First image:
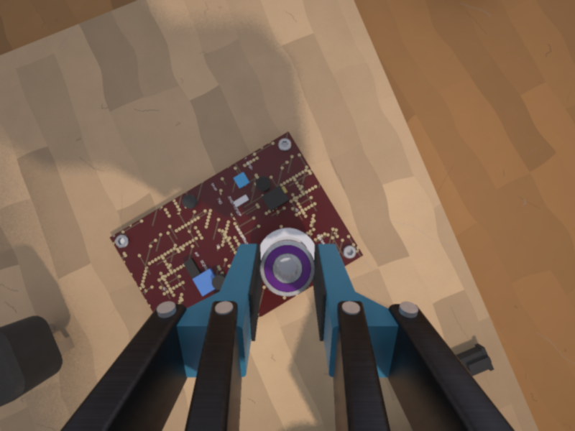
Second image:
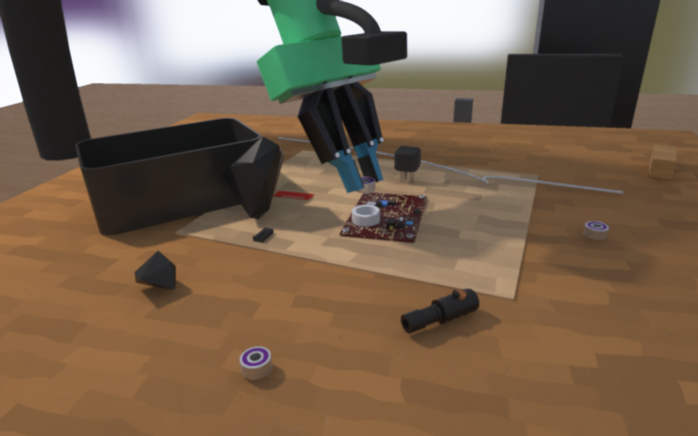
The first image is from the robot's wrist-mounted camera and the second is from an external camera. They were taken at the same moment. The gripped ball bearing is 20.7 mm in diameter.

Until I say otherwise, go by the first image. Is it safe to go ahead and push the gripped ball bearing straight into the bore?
Yes. It's lined up and straight, so push it straight in.
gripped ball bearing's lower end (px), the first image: (287, 265)
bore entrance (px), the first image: (287, 258)
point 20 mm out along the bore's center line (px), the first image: (287, 263)
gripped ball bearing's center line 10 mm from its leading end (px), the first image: (287, 268)
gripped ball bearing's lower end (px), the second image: (365, 189)
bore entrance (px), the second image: (365, 210)
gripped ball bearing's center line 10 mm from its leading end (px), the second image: (365, 180)
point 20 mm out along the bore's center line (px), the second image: (365, 193)
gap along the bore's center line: 24.1 mm
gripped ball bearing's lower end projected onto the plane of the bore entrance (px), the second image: (365, 210)
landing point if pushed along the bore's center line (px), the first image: (287, 258)
